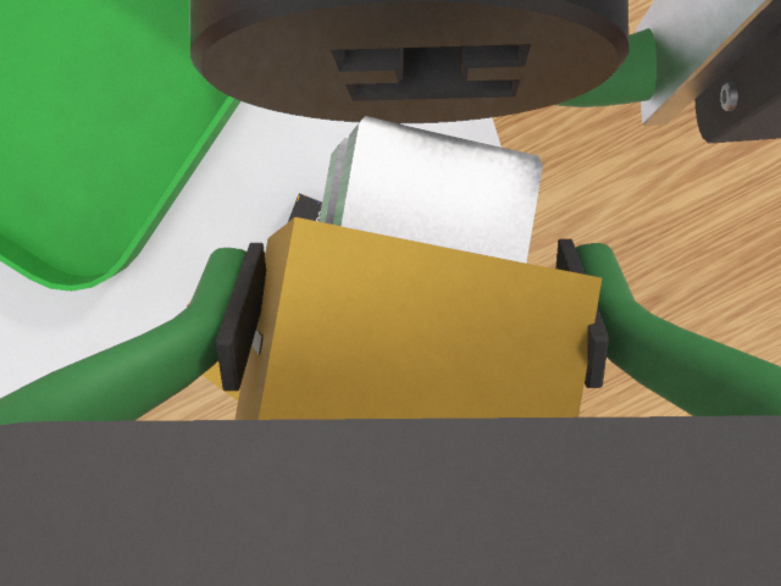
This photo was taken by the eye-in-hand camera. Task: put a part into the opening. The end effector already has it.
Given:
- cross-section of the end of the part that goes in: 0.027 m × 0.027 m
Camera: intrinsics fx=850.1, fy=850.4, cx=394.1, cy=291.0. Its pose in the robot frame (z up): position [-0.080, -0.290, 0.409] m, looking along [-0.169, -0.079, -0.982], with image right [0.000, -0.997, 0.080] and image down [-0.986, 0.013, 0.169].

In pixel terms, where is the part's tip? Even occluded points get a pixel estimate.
(430, 150)
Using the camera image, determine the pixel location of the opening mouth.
(431, 75)
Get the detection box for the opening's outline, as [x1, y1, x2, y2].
[338, 46, 522, 99]
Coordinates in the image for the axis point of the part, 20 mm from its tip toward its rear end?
(407, 277)
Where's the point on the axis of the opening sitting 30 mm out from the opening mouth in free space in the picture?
(433, 260)
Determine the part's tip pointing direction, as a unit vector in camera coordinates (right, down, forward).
[0.17, -0.98, 0.03]
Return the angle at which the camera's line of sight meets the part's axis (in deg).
78
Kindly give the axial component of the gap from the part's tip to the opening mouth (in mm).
13
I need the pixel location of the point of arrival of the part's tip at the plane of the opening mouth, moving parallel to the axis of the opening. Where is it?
(429, 64)
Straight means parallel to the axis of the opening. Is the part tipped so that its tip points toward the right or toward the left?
Its tip points toward the right.
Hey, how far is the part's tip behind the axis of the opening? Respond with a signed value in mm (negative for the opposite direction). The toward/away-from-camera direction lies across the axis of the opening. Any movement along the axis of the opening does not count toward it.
-6
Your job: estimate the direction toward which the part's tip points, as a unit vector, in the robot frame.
[0.96, -0.19, -0.18]
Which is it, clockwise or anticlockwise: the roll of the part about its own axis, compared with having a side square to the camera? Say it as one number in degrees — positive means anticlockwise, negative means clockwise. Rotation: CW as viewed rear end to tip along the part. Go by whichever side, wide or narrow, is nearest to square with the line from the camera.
-13
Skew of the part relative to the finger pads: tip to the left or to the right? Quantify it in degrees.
11° right
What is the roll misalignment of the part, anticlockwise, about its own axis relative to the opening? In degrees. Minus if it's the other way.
-16
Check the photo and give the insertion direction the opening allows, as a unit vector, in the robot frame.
[0.98, -0.01, -0.20]
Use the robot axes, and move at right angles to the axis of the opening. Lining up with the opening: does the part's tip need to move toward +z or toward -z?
-z
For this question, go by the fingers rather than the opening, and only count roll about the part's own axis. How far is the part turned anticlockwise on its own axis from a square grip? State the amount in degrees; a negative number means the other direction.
-14
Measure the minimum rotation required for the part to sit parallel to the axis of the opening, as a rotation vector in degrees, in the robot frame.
[2, 1, 10]
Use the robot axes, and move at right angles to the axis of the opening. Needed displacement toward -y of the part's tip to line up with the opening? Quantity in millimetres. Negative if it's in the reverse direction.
1
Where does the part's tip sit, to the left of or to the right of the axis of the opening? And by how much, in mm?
0 mm
